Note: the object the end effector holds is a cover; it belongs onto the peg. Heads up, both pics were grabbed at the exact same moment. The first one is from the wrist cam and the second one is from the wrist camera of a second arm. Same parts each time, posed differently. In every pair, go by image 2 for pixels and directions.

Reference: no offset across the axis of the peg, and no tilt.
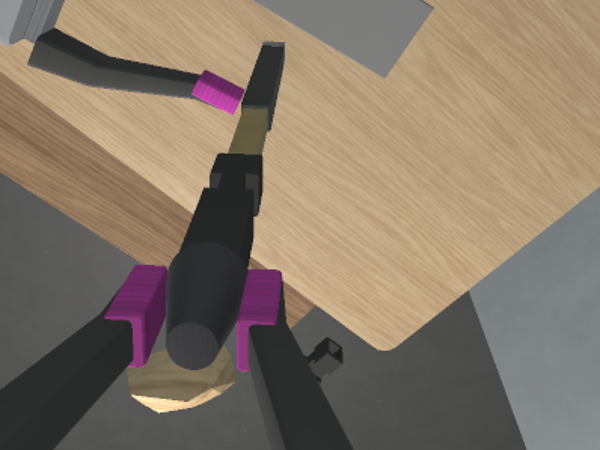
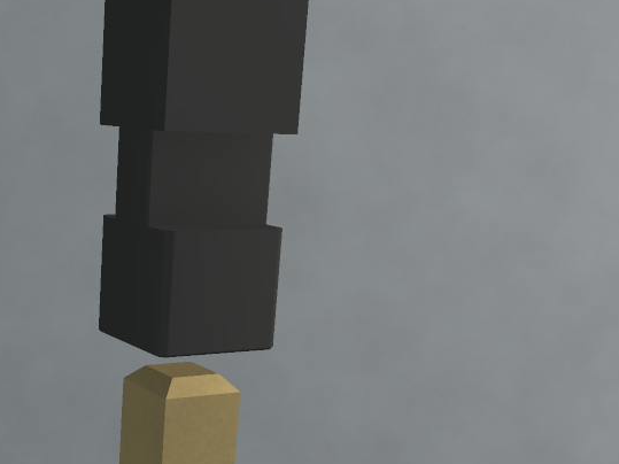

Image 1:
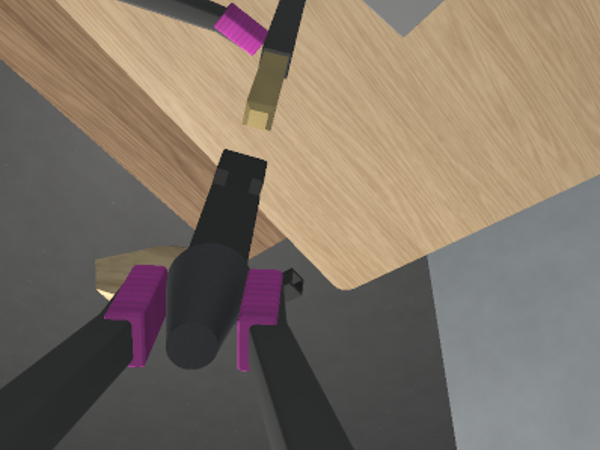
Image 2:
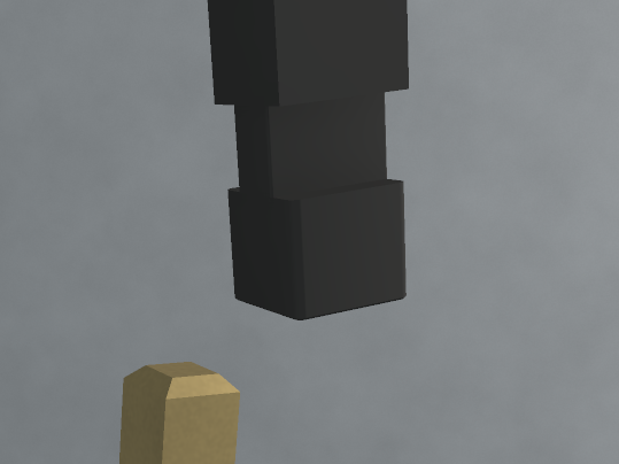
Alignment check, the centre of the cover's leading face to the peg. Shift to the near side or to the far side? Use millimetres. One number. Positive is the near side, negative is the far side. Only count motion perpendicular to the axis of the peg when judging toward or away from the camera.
10
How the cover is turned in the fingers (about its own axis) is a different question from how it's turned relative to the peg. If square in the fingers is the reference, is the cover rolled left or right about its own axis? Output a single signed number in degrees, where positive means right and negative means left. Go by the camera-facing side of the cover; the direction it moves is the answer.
-15
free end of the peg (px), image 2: (181, 369)
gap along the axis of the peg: 8 mm

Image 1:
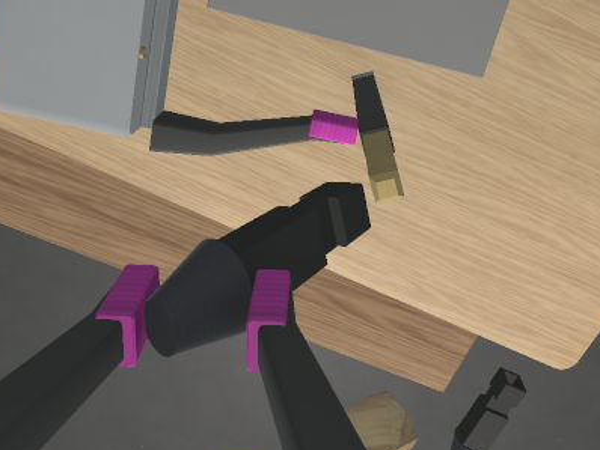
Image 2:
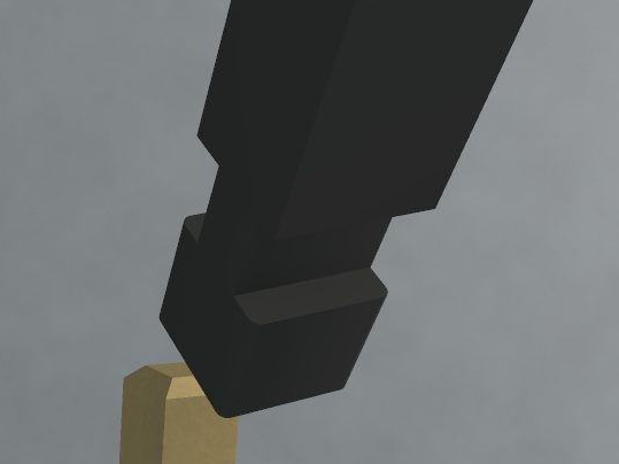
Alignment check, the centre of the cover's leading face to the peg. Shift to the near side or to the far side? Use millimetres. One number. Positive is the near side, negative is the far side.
-12
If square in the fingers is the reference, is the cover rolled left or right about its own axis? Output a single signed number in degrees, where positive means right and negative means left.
17
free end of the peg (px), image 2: (181, 369)
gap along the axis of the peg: 6 mm

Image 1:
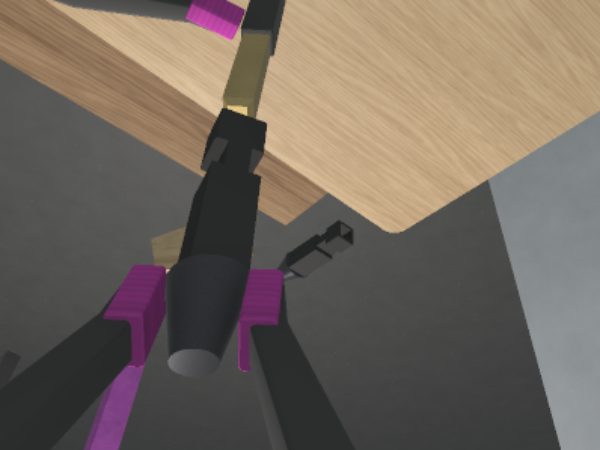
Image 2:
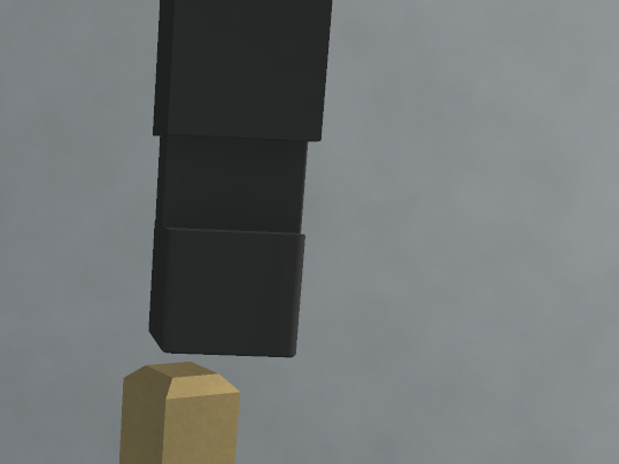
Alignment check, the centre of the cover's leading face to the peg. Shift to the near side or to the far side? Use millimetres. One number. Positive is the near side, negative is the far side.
3
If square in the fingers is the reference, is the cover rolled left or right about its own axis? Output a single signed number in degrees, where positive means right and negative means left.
-23
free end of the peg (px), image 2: (181, 369)
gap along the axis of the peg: 3 mm

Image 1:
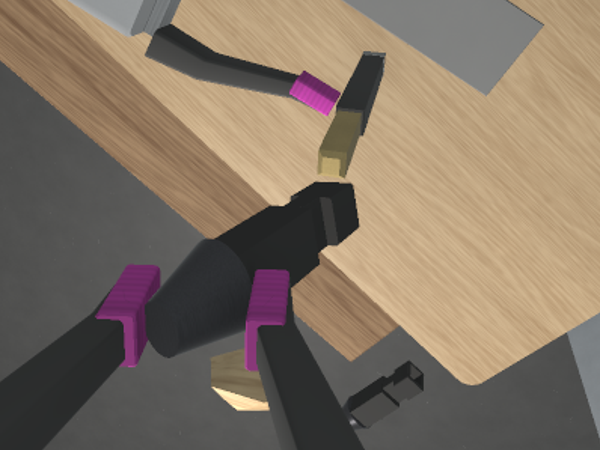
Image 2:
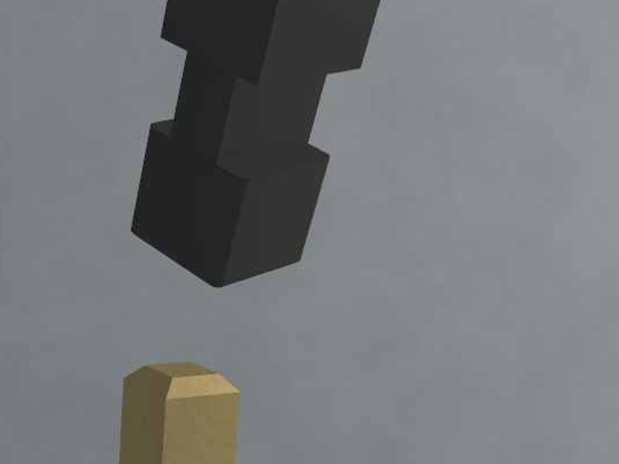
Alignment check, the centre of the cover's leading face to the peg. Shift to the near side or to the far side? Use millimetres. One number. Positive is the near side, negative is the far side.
8
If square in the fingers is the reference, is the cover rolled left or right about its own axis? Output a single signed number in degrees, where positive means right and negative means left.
14
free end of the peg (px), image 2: (181, 369)
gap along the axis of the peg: 15 mm

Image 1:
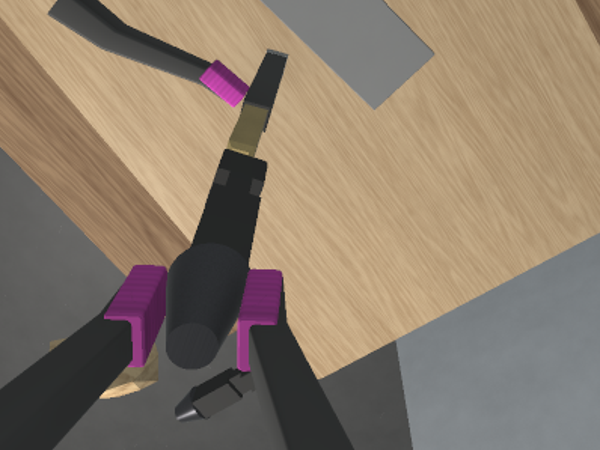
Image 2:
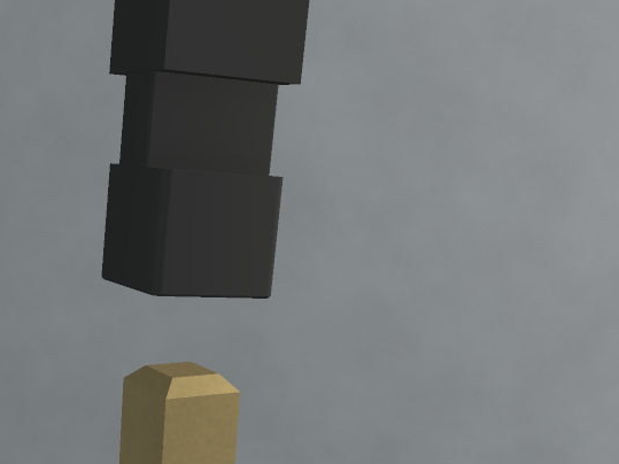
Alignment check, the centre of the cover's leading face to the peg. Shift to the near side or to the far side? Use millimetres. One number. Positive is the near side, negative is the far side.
3
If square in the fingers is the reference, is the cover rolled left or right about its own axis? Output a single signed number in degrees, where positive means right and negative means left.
-18
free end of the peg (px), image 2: (181, 369)
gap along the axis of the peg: 10 mm
